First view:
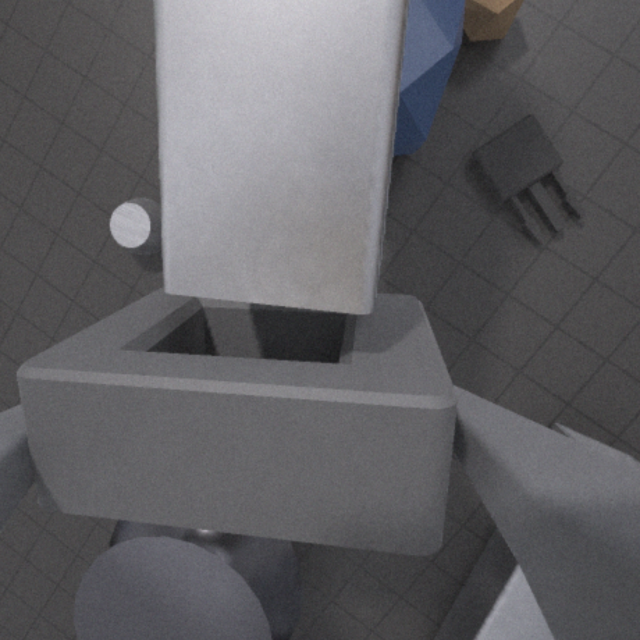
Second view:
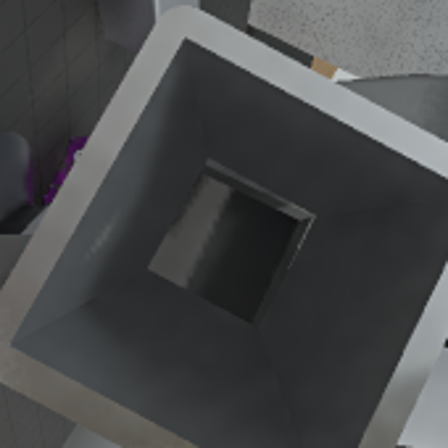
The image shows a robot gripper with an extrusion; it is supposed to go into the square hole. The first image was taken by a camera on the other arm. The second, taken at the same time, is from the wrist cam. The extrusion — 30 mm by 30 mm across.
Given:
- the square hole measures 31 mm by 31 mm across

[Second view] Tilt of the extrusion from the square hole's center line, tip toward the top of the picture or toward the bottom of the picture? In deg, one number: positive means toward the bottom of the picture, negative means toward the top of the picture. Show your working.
Tip at (232, 241)
50 mm back along its center line: (236, 247)
If it were straight, that would be at (221, 258)
The difference has a component of 11.2 px toward the top of the picture
At about 6.77 px/mm, that's 11.2 / 6.77 = 1.7 mm
Its back end leans asin(1.7 / 50) = 2° that way, so its tip points toward the bottom of the picture
Answer: 2

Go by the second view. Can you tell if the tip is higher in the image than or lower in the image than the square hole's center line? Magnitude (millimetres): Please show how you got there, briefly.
Tip at (232, 241), square hole at (203, 256)
Gap along the axis ≈ 9.1 mm
Pushed straight in, it lands at (234, 239)
Its miss has a component of 16.1 px toward the top of the picture
Scale that way ≈ 4.77 px/mm
Offset = 16.1 / 4.77 = 3.4 mm
Answer: higher, 3.4 mm

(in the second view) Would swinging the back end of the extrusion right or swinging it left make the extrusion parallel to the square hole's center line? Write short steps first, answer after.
Tip at (232, 241)
50 mm back along its center line: (236, 247)
If it were straight, that would be at (221, 258)
The difference has a component of 14.9 px right
At about 6.68 px/mm, that's 14.9 / 6.68 = 2.2 mm
Its back end leans asin(2.2 / 50) = 3° that way, so its tip points left
Answer: left

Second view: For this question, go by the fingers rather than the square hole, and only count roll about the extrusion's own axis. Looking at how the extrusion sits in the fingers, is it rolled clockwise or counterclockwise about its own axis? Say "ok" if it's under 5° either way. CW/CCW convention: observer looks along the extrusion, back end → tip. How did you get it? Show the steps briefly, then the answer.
Across its tip, its midline runs from (196, 309) to (267, 176)
Square in the fingers, that would run from (232, 317) to (233, 168)
So it's rolled about 28° clockwise
Answer: clockwise

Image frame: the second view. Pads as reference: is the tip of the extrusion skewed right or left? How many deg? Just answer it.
left, 3°
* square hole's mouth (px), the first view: (257, 322)
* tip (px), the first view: (284, 278)
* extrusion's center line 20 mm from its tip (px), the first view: (290, 149)
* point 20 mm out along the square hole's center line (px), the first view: (255, 208)
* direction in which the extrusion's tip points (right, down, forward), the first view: [-0.05, 0.95, 0.32]
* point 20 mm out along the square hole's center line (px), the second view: (196, 262)
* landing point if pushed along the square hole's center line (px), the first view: (284, 331)

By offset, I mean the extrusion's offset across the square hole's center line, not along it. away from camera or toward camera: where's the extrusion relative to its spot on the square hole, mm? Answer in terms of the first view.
toward camera, 5.5 mm

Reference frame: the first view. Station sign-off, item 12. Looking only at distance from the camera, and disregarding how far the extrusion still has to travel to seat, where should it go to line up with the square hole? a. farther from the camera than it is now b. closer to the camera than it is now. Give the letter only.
a
